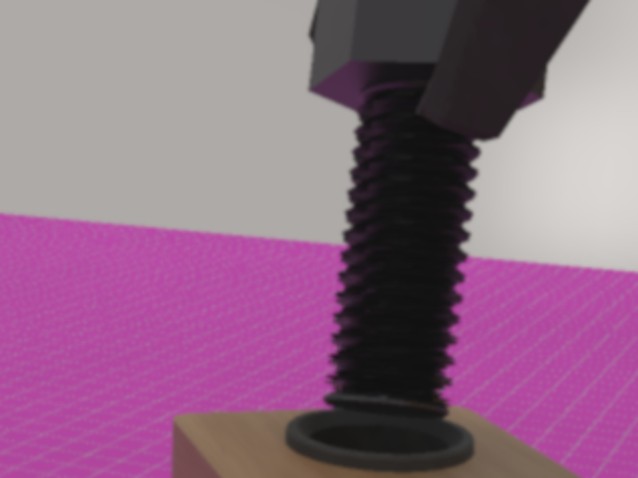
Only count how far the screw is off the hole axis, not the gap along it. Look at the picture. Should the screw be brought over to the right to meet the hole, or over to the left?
left
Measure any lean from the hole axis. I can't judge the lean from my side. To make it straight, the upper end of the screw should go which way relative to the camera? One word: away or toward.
toward
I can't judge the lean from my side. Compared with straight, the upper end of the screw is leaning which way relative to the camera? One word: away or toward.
away
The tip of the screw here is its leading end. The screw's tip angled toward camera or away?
toward
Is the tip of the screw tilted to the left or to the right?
The tip is tilted to the left.
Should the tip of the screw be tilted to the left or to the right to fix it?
The tip should be tilted to the right.
